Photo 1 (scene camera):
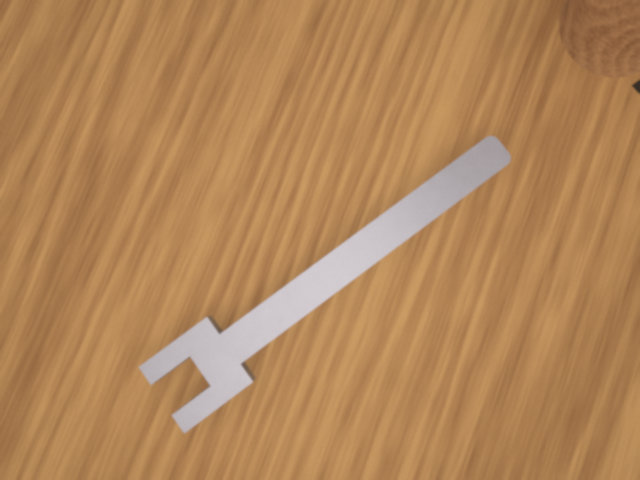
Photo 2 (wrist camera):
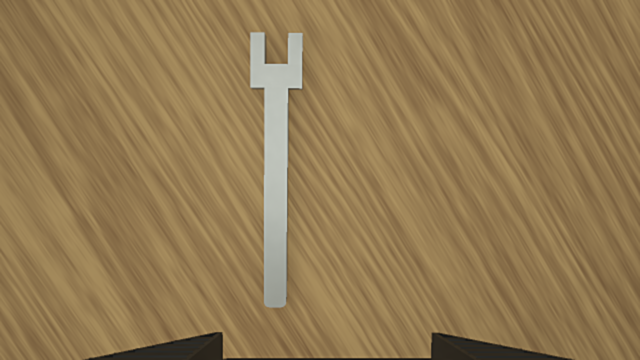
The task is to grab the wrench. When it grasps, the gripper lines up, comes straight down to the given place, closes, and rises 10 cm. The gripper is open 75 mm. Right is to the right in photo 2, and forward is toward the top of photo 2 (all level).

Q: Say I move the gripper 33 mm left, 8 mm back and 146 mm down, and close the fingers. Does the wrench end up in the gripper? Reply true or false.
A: true

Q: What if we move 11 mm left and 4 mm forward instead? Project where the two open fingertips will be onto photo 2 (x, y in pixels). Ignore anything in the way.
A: (190, 340) and (399, 340)
